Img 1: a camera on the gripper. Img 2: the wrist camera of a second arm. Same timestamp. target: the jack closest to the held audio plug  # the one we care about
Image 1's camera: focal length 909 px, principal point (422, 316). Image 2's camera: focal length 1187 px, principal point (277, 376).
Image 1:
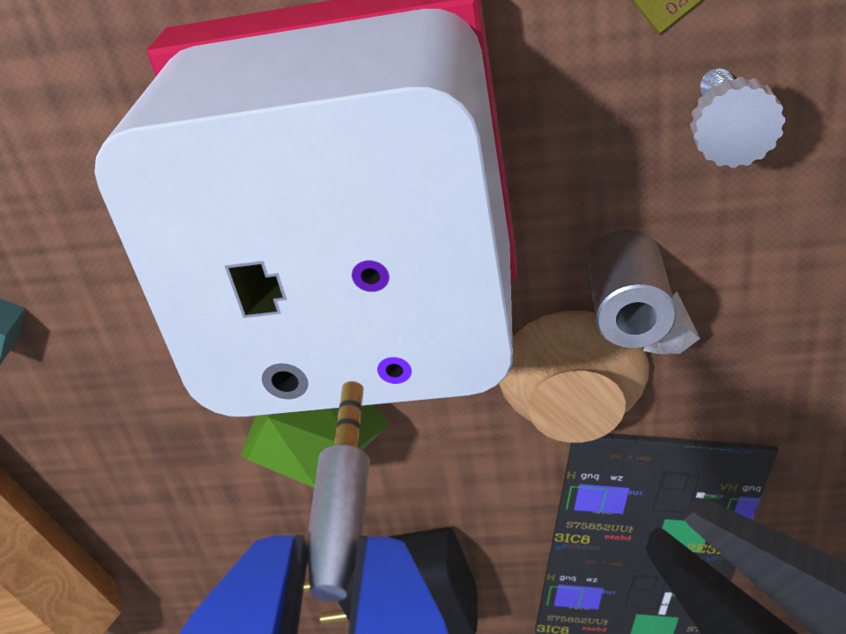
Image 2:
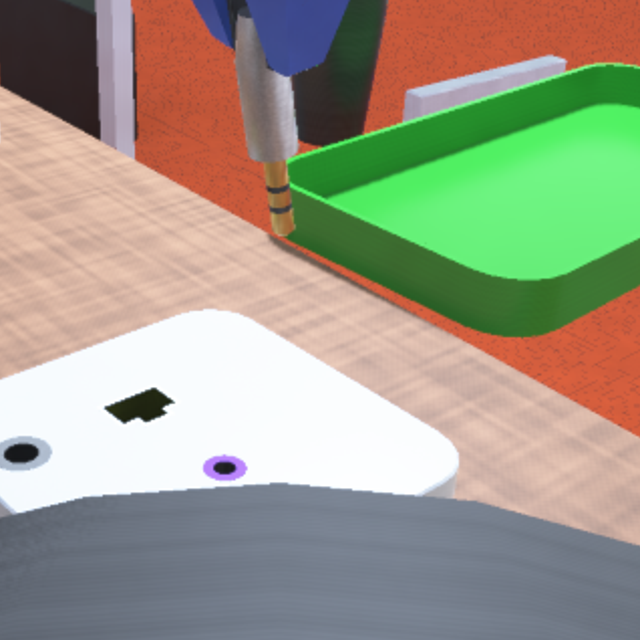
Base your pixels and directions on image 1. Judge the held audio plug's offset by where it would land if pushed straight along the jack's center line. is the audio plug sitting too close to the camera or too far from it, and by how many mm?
too close to the camera, 8.5 mm

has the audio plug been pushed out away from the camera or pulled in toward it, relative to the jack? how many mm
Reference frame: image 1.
pulled in toward the camera, 8.5 mm

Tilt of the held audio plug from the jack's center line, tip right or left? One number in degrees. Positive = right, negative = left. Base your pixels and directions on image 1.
-3

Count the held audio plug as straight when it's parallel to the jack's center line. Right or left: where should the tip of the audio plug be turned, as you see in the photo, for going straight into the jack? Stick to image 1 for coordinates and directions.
right

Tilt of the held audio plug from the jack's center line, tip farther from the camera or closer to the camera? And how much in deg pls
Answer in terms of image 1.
11 deg closer

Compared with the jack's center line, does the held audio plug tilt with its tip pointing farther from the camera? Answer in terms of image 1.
No
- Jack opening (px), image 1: (370, 276)
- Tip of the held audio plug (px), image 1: (353, 385)
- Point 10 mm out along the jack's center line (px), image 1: (364, 304)
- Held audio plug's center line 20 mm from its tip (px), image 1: (340, 494)
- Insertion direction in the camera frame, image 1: [0.06, -0.59, 0.81]
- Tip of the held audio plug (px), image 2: (283, 231)
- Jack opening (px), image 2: (224, 467)
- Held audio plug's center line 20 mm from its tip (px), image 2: (268, 112)
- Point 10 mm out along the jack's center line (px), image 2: (225, 419)
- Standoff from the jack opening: 43.7 mm
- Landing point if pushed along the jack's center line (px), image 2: (272, 461)
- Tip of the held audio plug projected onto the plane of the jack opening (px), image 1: (380, 242)
